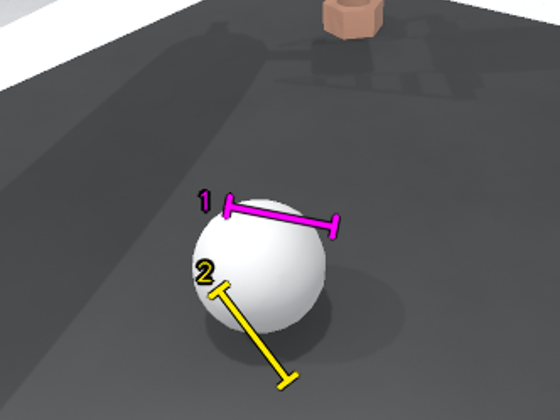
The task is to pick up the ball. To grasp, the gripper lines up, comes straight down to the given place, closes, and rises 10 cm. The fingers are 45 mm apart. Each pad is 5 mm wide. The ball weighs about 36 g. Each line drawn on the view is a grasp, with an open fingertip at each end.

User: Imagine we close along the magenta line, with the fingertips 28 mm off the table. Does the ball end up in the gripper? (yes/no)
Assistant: no
